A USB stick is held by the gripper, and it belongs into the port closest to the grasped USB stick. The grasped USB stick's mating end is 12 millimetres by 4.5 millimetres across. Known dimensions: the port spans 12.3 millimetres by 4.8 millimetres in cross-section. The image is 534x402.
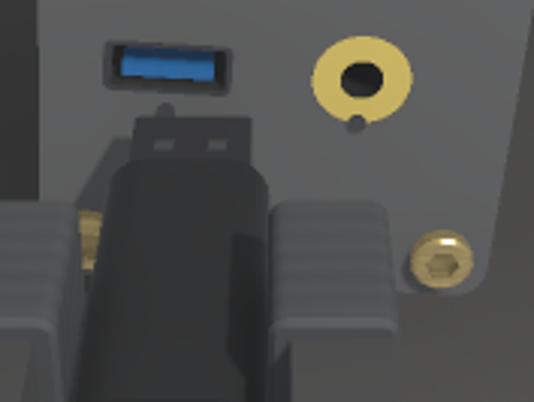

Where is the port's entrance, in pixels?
[167, 68]
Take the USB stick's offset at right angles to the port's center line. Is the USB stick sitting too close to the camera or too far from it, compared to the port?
Too far
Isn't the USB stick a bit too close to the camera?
No
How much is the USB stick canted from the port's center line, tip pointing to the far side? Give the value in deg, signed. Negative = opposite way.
+1
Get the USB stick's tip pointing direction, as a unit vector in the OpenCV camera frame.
[0.00, -0.50, 0.87]
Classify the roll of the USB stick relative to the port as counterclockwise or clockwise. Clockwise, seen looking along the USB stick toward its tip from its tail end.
Counterclockwise
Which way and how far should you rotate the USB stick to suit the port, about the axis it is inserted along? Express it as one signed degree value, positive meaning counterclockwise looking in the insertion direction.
-4°
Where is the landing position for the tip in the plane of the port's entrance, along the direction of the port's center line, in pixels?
[195, 111]
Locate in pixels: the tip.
[193, 134]
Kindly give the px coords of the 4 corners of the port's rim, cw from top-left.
[109, 44], [228, 51], [225, 91], [108, 84]
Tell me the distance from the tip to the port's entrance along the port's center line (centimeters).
0.46
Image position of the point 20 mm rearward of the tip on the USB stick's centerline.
[184, 246]
